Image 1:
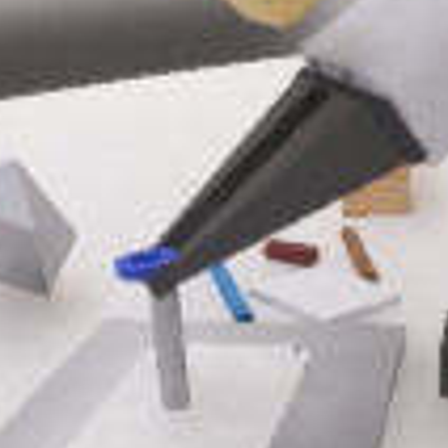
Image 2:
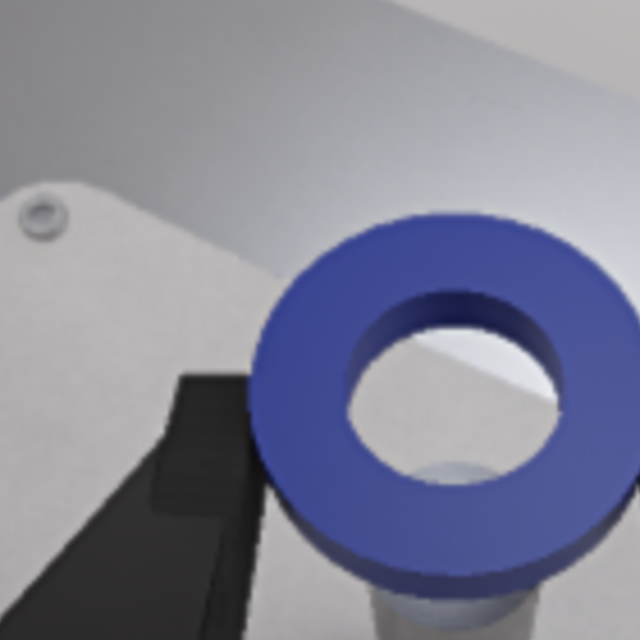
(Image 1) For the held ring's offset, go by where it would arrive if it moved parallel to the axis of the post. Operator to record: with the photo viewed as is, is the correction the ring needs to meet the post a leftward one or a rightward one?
Rightward
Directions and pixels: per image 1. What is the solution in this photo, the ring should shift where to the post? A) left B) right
B
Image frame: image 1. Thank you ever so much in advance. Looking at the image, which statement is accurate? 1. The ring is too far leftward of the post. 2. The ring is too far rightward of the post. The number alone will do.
1
